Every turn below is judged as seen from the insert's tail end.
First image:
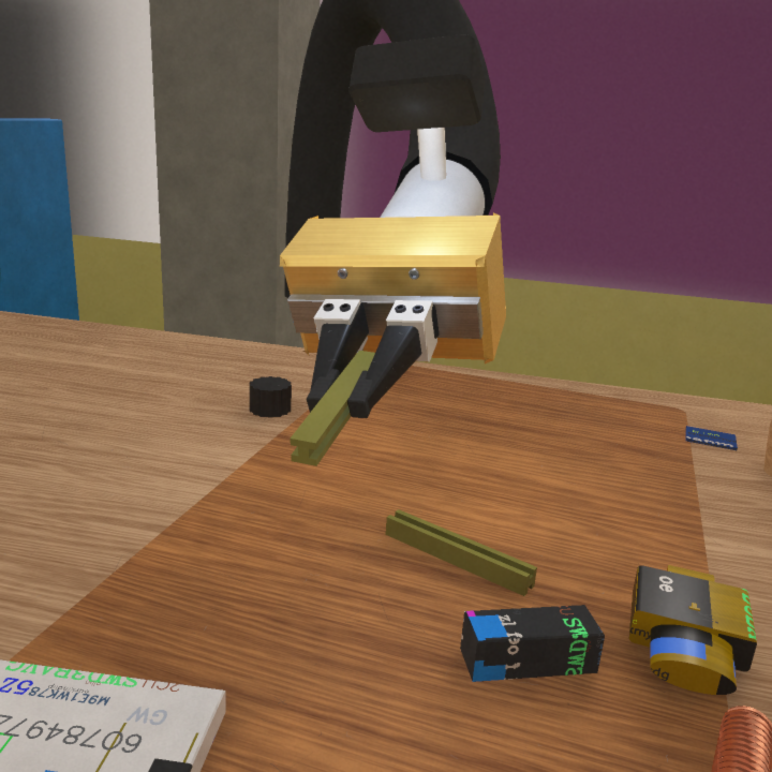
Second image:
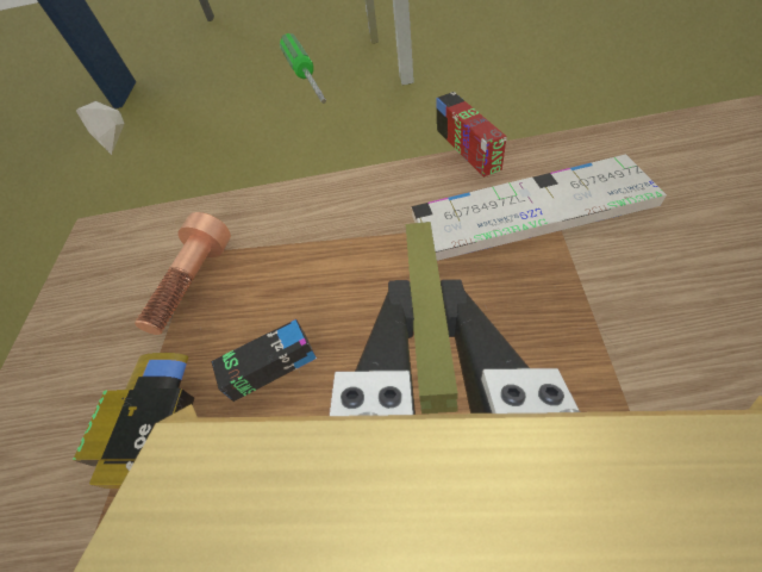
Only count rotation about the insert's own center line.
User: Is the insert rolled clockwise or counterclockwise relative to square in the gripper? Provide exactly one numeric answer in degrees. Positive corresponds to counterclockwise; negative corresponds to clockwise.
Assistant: 6

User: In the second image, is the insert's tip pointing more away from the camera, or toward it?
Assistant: away
